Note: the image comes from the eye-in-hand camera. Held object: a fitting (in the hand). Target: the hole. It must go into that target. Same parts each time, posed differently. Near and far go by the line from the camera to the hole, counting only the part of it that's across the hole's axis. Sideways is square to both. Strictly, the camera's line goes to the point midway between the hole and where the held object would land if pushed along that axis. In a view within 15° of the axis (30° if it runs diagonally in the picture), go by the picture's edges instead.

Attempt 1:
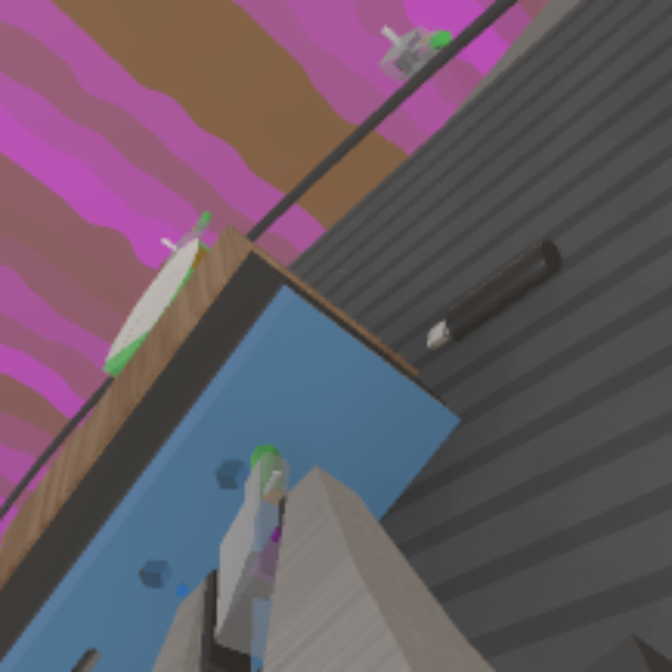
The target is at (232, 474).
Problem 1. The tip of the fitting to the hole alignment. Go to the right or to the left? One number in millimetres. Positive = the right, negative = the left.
-6.2
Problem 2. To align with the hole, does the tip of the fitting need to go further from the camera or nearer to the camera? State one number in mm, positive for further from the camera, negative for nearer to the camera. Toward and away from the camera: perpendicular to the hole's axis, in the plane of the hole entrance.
0.9
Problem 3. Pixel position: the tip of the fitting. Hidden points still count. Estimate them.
(266, 456)
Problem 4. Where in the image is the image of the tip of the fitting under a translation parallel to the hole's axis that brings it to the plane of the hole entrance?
(265, 454)
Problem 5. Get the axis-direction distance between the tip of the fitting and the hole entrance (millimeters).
0.8

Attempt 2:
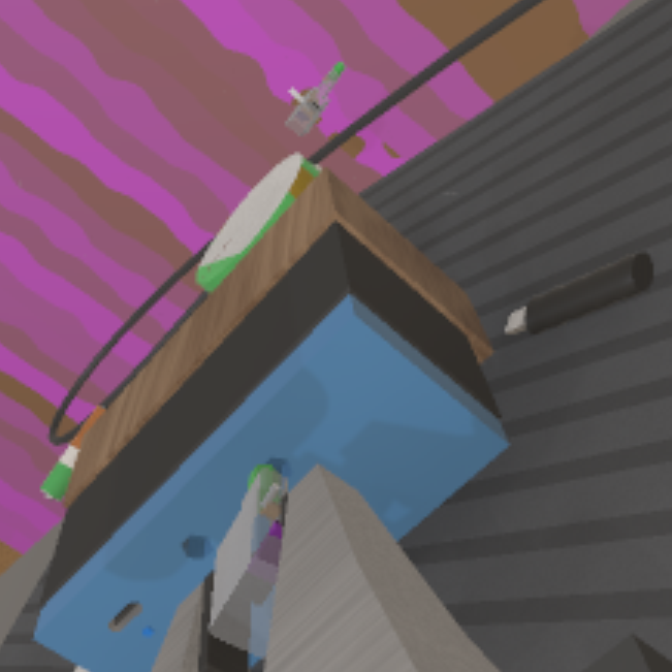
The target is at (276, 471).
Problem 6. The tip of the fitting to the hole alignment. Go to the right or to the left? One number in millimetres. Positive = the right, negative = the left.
2.0
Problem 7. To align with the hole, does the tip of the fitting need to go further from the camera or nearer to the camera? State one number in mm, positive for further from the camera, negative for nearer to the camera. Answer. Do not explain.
2.2
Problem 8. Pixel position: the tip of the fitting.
(264, 476)
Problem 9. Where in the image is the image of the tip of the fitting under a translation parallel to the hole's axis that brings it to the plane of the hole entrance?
(264, 460)
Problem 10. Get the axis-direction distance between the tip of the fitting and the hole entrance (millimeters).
5.1

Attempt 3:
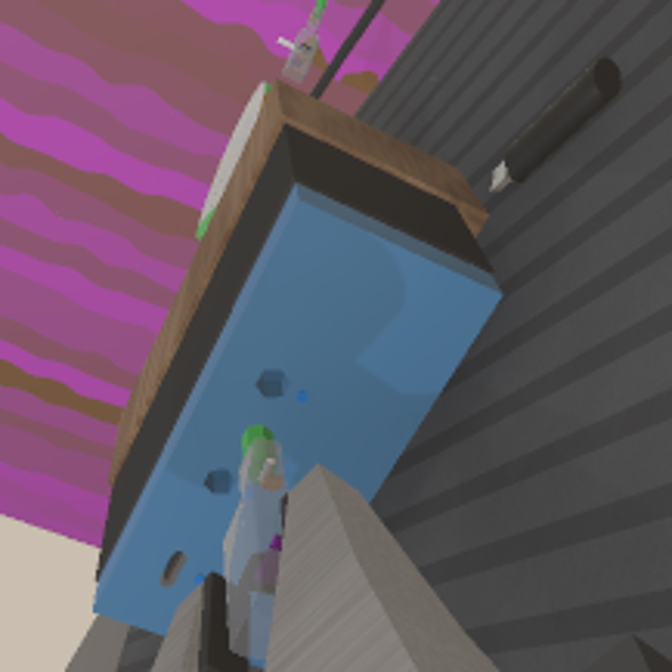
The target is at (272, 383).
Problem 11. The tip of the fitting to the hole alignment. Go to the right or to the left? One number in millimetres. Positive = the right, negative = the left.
2.9
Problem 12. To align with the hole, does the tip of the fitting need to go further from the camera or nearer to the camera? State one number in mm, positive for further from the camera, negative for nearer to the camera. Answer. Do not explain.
-4.7
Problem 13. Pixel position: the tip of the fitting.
(257, 435)
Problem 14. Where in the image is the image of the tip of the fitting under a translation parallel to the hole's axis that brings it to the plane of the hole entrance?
(256, 410)
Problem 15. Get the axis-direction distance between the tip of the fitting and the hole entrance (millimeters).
8.0

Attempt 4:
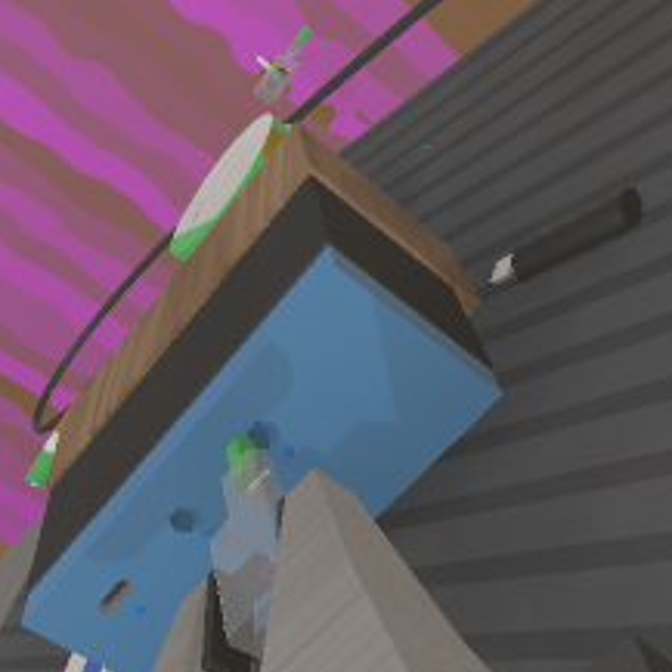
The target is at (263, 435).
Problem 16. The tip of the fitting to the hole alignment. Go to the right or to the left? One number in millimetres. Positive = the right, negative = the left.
3.6
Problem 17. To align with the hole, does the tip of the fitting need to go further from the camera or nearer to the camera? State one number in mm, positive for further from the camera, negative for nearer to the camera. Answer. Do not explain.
-0.8
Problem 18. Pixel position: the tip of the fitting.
(241, 449)
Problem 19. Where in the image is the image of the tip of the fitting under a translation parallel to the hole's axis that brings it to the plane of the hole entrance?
(241, 441)
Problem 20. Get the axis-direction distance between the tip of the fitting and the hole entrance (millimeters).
2.5

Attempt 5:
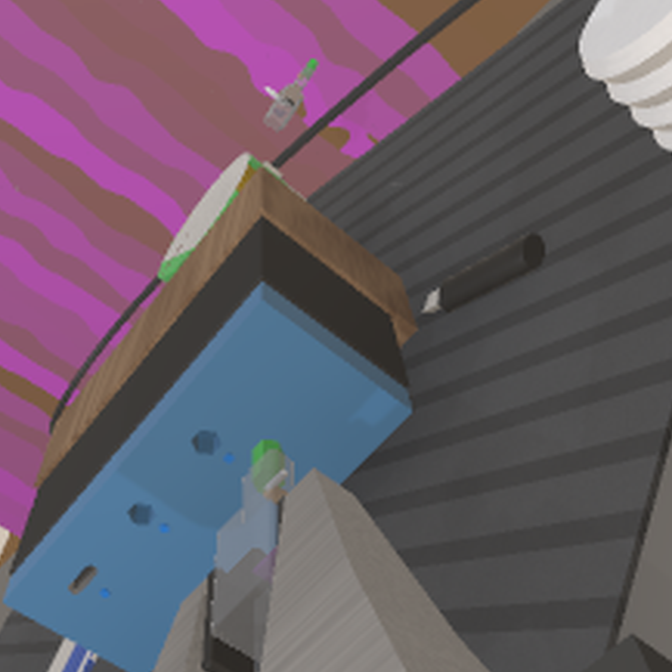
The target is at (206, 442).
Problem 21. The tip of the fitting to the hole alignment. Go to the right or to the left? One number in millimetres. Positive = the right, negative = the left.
-10.6
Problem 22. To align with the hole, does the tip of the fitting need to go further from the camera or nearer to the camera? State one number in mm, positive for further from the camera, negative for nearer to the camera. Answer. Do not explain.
13.6
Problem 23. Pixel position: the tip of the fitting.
(268, 451)
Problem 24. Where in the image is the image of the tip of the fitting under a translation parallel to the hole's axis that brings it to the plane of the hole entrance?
(267, 380)
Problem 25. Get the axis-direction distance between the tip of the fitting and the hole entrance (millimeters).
24.0
